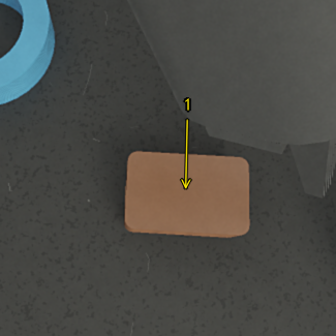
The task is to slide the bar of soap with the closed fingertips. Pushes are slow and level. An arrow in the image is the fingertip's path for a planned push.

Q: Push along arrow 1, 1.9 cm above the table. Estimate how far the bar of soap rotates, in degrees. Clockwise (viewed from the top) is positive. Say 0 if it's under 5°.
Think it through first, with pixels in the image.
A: The push goes from [187, 119] to [185, 187].
In the image, it goes mostly down.
The center of mass is at [184, 195].
The push's line passes through the center of mass.
Pushing down, through the center of mass, slides it with almost no turn.
Answer: 0
